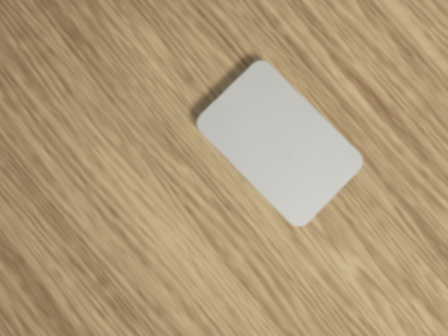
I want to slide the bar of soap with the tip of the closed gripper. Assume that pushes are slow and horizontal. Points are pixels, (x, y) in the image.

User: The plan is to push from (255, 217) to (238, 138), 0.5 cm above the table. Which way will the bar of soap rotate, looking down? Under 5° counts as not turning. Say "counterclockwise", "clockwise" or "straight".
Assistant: clockwise

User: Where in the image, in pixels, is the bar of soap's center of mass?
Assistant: (279, 143)
